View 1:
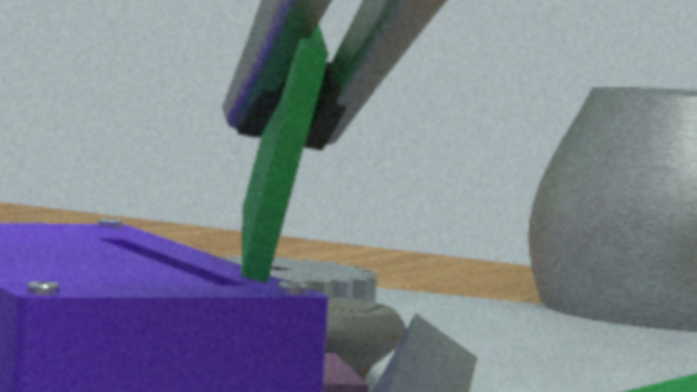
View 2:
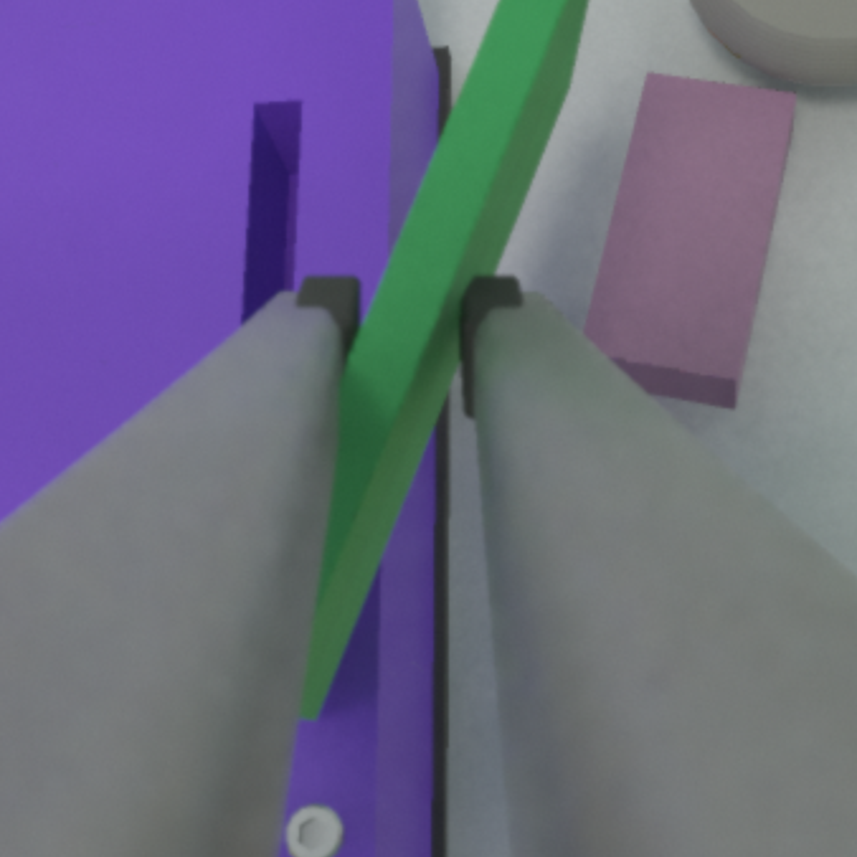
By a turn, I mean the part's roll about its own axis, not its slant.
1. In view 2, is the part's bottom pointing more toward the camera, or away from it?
Away
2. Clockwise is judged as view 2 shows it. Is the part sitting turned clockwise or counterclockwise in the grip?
Clockwise
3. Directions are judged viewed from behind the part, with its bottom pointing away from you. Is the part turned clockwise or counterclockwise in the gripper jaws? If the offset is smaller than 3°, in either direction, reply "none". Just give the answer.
Clockwise
